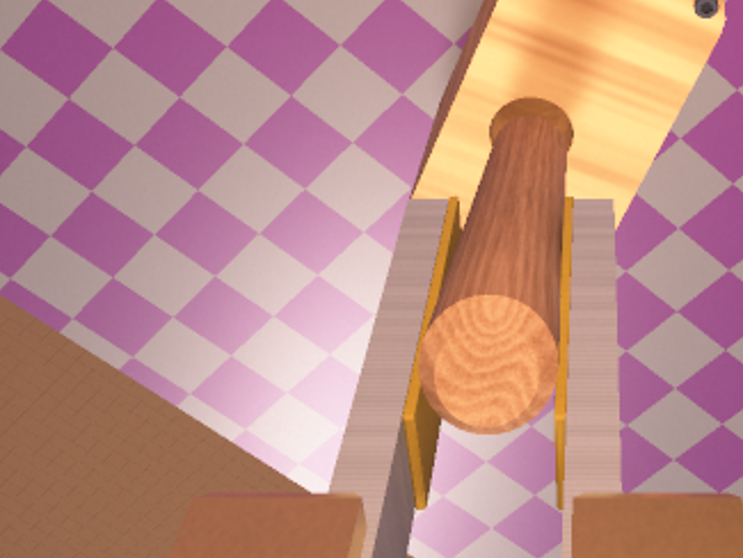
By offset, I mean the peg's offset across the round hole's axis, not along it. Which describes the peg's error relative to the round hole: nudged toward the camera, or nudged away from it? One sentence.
It's nudged away from the camera.

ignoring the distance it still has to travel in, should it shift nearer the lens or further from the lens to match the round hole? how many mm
nearer the lens, 1.1 mm

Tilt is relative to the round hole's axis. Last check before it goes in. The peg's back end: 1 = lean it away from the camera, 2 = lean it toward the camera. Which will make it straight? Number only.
1

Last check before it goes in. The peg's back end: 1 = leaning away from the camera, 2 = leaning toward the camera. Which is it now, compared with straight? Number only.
2
